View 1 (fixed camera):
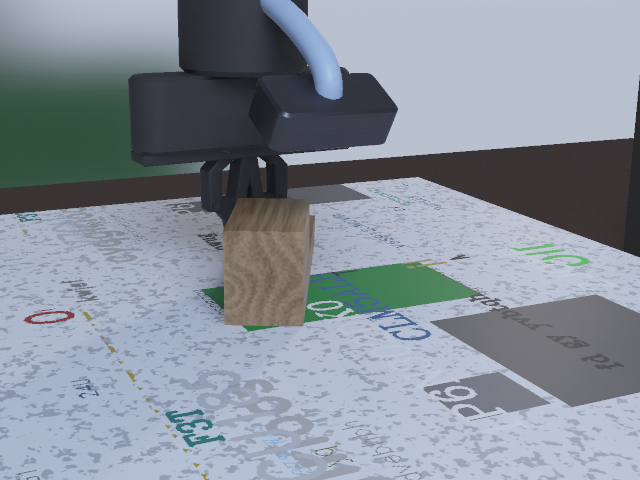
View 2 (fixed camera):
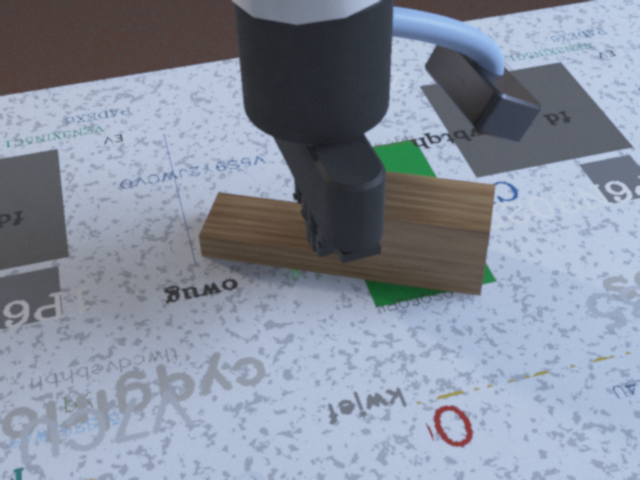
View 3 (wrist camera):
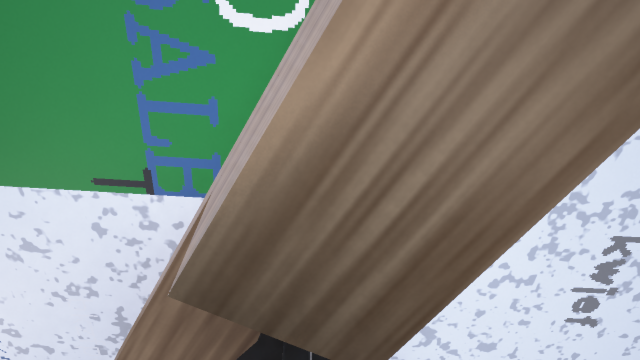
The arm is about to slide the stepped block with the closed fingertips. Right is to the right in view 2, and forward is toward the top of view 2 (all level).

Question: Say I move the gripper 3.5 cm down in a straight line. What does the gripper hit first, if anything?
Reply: The stepped block
